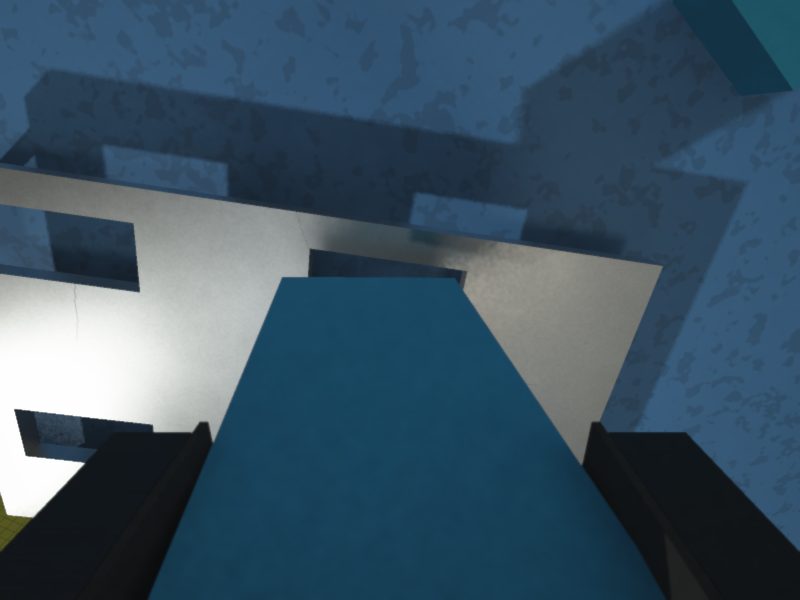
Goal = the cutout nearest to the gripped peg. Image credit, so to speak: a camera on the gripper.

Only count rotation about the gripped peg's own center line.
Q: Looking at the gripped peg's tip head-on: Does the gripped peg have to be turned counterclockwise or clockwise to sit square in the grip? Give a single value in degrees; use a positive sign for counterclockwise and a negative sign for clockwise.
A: -3
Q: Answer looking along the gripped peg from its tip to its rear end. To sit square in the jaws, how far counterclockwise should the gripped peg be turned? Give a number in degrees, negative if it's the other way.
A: -3
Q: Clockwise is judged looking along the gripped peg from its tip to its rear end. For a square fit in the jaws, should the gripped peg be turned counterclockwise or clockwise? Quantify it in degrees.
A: 3° clockwise
